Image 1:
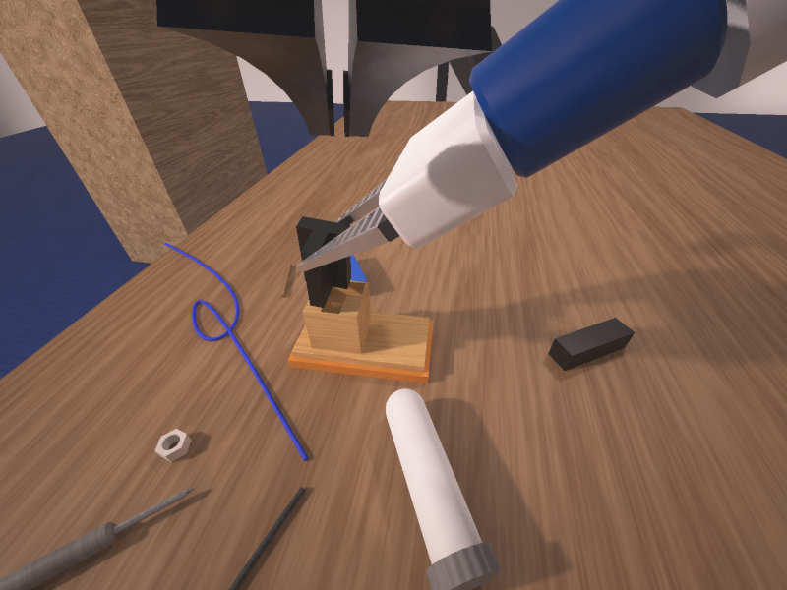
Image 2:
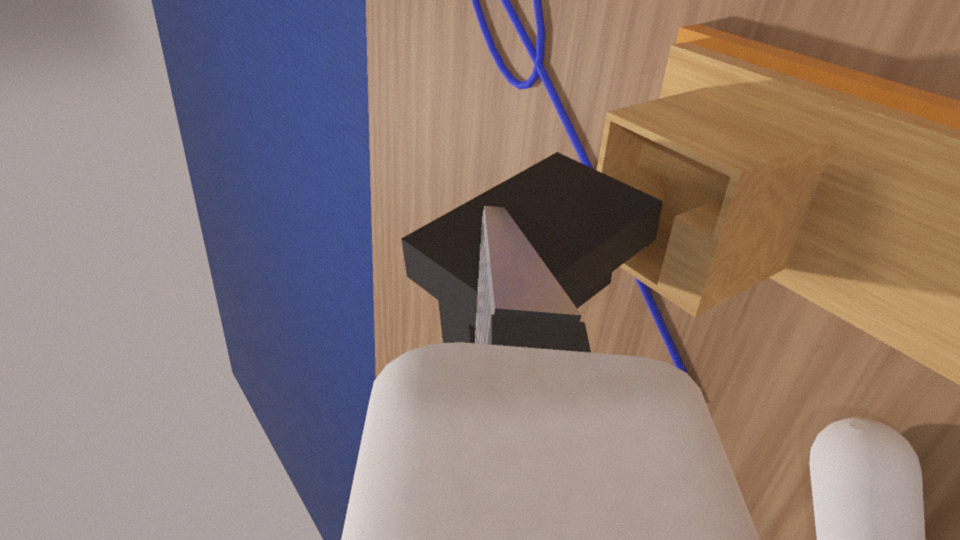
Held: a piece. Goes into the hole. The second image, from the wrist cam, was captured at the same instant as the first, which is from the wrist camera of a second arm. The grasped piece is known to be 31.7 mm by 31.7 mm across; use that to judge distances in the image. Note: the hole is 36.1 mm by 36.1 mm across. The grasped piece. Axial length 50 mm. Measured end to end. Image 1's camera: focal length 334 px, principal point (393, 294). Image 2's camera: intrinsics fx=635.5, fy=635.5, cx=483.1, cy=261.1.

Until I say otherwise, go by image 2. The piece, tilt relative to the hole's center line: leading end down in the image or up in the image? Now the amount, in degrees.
Up, 10 degrees
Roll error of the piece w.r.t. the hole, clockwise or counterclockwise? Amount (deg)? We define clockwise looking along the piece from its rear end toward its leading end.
Clockwise, 1 degree
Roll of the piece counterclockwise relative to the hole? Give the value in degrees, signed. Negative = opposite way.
-1
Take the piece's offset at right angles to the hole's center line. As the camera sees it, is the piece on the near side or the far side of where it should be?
the far side
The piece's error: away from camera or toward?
Away from the camera.
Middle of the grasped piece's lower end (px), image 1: (324, 290)
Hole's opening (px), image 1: (337, 296)
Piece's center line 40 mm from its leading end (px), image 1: (319, 248)
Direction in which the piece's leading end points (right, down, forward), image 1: [-0.08, 0.65, 0.75]
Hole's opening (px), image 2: (650, 213)
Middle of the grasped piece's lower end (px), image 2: (601, 227)
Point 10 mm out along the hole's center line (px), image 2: (622, 223)
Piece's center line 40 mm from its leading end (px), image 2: (487, 305)
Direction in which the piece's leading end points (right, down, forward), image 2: [0.73, -0.46, 0.51]
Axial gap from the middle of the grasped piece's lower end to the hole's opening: 9 mm
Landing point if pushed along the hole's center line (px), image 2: (626, 218)
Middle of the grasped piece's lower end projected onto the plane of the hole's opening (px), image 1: (326, 299)
